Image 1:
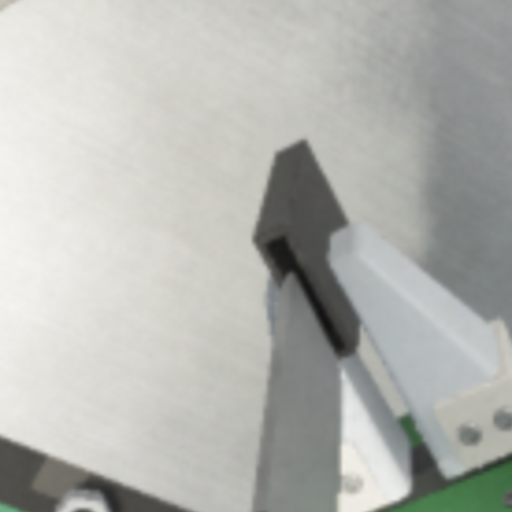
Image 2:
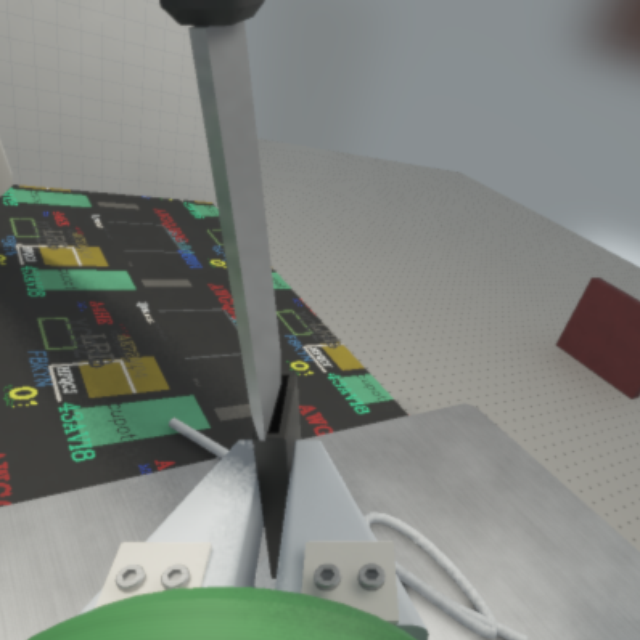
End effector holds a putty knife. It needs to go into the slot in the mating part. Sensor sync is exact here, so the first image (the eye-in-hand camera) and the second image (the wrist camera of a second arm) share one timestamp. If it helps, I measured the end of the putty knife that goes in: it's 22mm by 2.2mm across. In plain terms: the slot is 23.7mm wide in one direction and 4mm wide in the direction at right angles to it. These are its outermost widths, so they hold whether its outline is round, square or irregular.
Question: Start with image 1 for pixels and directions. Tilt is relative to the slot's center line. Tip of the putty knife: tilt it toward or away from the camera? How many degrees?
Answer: Away, 3°
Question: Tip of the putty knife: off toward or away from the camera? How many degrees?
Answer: Toward, 3°
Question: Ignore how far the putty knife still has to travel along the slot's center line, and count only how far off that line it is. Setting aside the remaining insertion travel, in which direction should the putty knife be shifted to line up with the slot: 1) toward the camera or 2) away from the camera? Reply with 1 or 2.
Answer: 1
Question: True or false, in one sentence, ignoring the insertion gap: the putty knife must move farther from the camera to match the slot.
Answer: False, it must not move farther from the camera.
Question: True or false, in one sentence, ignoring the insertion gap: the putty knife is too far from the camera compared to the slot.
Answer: True, it is too far from the camera.
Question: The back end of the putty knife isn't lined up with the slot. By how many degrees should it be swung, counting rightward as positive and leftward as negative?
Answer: -2°
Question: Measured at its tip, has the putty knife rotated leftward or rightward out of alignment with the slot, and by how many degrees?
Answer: Leftward, 2°
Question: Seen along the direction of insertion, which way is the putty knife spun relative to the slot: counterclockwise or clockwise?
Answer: It's spun clockwise.
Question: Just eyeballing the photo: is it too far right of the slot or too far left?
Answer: It's too far right.
